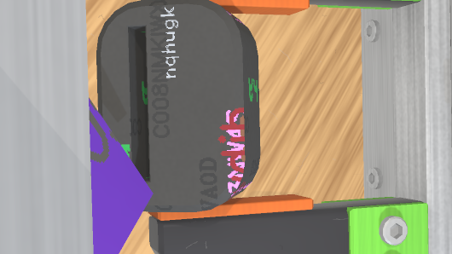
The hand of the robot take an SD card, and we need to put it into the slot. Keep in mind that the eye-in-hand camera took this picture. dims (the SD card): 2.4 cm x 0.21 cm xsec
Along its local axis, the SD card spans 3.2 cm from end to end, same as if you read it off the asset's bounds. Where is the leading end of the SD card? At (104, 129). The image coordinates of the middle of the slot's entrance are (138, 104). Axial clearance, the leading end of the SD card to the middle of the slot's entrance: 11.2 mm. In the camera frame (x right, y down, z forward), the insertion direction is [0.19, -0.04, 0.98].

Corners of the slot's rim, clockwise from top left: (127, 26), (144, 25), (149, 181), (131, 181)
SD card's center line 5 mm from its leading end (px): (91, 145)
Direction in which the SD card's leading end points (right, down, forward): [0.19, -0.45, 0.87]
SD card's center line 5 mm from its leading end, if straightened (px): (90, 130)
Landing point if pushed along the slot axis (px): (130, 128)
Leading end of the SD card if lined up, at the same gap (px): (113, 103)

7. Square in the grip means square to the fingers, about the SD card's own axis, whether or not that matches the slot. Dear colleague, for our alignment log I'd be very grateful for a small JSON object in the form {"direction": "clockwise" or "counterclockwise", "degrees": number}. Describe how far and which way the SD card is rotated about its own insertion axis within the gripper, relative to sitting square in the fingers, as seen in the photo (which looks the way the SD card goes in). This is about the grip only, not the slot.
{"direction": "counterclockwise", "degrees": 23}

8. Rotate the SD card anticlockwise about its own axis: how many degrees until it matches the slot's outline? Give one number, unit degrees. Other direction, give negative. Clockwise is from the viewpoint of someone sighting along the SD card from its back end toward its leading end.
-24

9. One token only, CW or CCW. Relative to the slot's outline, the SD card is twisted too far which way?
CCW

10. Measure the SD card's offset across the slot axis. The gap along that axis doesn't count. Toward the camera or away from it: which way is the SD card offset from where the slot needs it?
Away

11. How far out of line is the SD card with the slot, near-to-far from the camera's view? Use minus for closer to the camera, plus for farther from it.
+1.5 mm

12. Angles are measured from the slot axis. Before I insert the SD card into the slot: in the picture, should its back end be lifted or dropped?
Lifted

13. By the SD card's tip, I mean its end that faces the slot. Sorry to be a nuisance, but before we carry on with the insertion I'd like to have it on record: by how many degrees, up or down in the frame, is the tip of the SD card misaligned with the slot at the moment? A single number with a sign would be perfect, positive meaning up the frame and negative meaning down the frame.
+24°

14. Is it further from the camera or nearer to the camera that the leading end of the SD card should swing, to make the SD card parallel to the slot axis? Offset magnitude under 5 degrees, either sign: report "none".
none

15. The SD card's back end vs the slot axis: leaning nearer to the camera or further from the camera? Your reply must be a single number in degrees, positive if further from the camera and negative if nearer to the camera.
1
